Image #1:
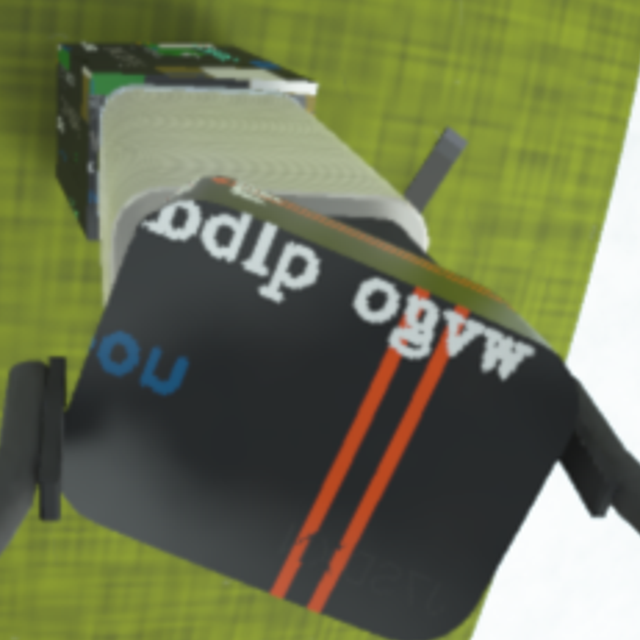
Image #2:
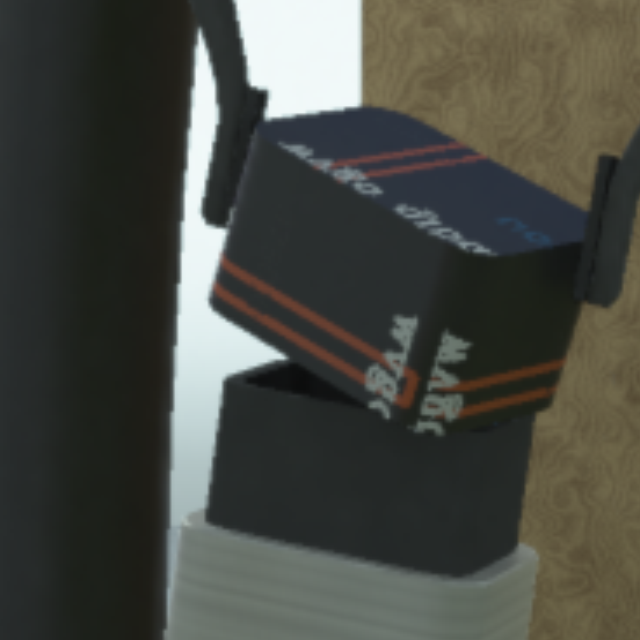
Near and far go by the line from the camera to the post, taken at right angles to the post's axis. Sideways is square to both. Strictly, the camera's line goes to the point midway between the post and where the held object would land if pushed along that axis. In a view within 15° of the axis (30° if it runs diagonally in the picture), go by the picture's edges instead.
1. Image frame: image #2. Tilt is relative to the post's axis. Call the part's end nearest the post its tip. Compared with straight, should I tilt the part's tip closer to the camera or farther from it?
Closer to the camera.
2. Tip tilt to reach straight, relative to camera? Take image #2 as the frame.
12° toward the camera.
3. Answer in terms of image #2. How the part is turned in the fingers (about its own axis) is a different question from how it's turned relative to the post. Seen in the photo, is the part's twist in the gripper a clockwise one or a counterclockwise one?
It's a clockwise twist.
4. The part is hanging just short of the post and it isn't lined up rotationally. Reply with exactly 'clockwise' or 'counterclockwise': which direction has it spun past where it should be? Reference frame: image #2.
clockwise
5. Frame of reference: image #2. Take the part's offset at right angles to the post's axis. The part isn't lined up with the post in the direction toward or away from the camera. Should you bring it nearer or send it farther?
Farther
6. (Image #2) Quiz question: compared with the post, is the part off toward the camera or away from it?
Toward it
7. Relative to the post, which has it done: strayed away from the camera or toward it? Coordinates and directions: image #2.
toward
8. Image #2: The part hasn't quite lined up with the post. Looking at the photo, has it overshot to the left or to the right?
It has overshot to the left.
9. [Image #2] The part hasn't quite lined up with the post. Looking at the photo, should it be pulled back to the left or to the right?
It should be pulled back to the right.
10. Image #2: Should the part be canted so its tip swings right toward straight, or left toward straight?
Right
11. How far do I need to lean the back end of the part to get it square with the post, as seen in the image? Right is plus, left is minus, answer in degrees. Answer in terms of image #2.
-8°
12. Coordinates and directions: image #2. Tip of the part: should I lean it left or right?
Right.
